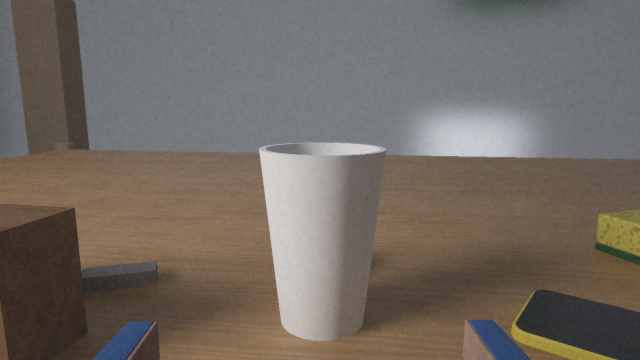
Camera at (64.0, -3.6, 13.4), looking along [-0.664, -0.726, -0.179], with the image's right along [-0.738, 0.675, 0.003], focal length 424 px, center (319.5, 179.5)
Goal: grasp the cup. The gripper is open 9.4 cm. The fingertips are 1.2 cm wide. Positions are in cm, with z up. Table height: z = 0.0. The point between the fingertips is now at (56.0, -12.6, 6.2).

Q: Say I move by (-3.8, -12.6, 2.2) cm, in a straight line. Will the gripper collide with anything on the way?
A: Yes

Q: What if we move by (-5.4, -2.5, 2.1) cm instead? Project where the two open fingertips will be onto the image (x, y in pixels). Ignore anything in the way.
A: (258, 223) and (478, 222)

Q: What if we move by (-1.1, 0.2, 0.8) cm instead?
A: (194, 306) and (488, 304)
